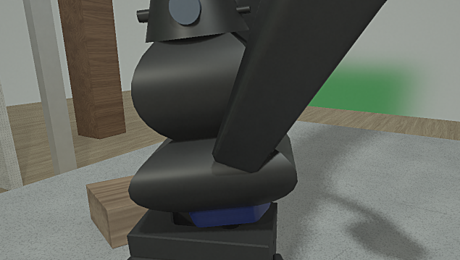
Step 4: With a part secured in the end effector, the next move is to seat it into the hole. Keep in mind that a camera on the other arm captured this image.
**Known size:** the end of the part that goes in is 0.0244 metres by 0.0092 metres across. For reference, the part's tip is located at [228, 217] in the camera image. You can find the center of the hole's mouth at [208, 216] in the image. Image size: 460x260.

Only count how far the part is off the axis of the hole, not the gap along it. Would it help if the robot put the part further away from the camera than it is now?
Yes
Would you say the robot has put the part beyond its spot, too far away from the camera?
No
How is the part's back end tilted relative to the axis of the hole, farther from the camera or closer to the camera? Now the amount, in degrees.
Farther, 4°
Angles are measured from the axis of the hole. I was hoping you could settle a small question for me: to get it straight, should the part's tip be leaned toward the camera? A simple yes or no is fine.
No
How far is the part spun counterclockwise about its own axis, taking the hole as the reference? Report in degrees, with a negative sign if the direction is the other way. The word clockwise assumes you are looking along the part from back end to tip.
7
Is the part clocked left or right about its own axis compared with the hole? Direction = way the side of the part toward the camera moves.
Right
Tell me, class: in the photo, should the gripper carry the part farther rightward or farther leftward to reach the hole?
It should carry it farther leftward.
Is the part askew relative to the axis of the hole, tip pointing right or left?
Right
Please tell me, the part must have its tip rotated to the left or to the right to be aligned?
To the left.
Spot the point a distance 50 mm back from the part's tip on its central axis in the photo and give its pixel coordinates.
[196, 30]
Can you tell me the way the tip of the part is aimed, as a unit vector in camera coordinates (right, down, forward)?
[0.11, 0.92, 0.37]
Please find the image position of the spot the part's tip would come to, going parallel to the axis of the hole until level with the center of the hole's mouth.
[228, 225]
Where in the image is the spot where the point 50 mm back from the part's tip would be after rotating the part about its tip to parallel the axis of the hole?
[221, 28]
